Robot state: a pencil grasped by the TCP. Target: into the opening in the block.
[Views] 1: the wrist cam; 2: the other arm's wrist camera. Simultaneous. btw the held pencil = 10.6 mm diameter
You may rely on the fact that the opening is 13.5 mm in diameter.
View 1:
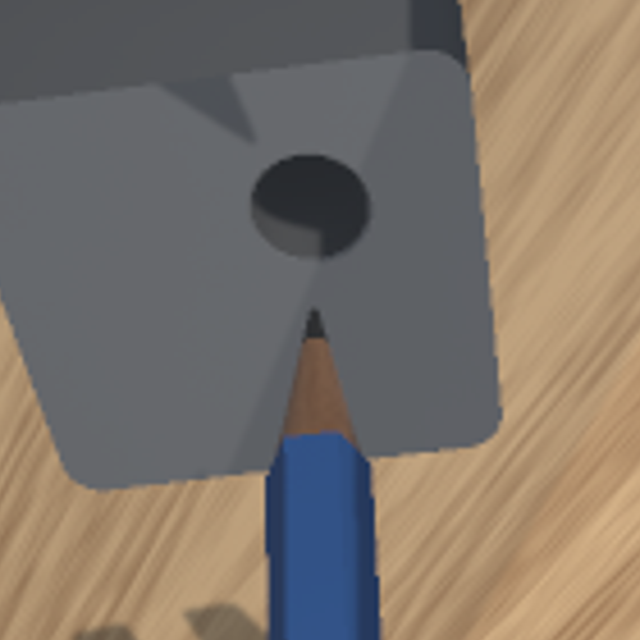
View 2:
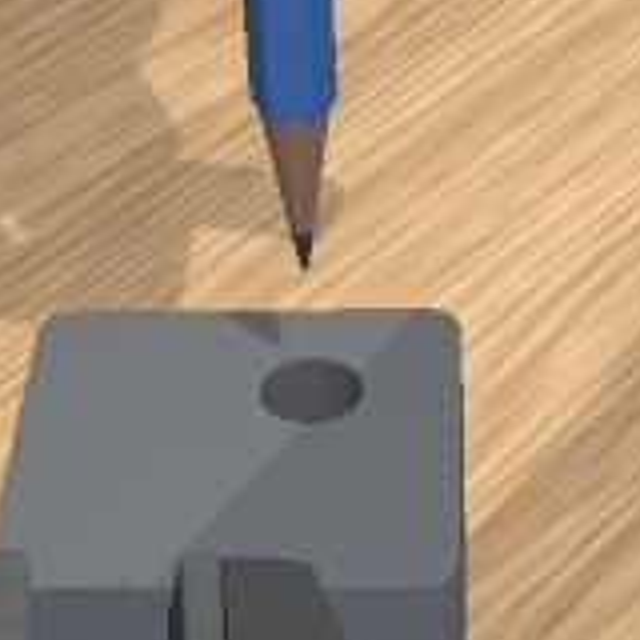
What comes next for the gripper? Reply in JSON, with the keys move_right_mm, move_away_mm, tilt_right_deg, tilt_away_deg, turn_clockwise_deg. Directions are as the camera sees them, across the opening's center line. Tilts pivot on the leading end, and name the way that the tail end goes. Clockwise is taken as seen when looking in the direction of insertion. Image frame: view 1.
{"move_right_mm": -0.2, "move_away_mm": 0.4, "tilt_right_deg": 0, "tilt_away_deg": 0, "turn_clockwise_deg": 0}
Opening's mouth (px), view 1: [309, 210]
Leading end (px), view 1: [314, 312]
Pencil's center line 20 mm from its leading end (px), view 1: [317, 437]
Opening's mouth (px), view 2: [310, 388]
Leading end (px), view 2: [304, 267]
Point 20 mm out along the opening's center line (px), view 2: [302, 265]
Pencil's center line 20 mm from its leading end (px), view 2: [296, 134]
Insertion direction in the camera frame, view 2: [0.06, 0.78, 0.63]
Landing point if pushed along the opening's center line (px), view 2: [312, 386]
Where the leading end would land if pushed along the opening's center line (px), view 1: [311, 207]
